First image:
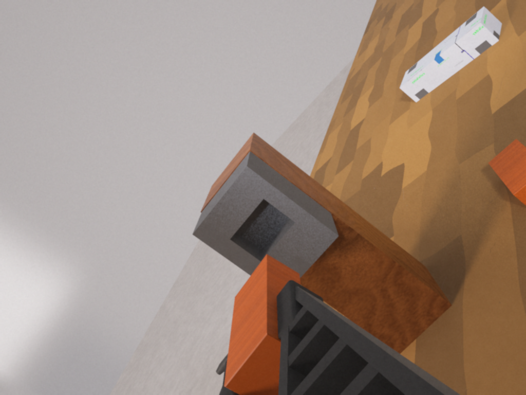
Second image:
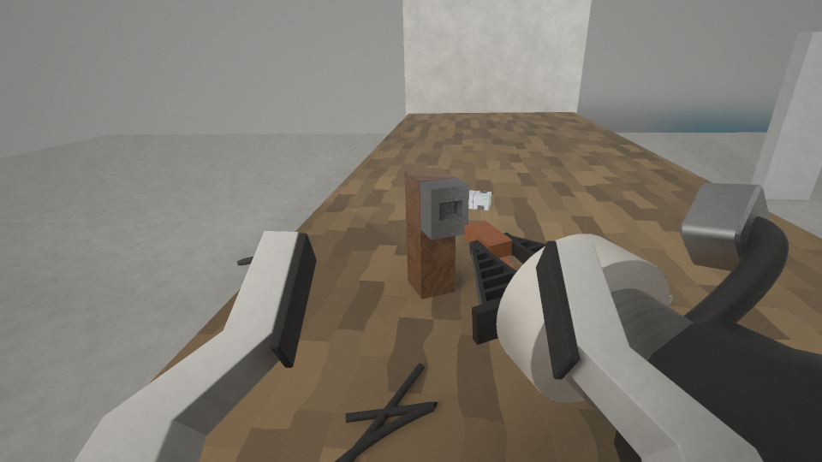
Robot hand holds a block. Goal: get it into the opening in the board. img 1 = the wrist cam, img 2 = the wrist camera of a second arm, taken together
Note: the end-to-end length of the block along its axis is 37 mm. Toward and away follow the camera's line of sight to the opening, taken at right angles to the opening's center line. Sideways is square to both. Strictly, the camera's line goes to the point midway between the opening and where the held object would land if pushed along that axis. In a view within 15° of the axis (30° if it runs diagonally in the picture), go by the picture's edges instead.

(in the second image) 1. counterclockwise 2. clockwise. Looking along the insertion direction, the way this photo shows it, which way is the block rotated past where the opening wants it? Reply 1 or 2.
1
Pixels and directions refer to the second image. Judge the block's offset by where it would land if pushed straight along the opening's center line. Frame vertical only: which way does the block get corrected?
Toward the top
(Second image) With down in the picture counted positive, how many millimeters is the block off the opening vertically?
1.0 mm
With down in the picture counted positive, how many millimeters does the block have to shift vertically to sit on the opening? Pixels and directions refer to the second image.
-1.0 mm
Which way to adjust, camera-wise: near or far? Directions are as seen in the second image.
Near.
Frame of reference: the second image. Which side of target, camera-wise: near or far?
Far.
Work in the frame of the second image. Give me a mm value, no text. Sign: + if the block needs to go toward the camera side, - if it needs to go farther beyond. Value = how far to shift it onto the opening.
2.0
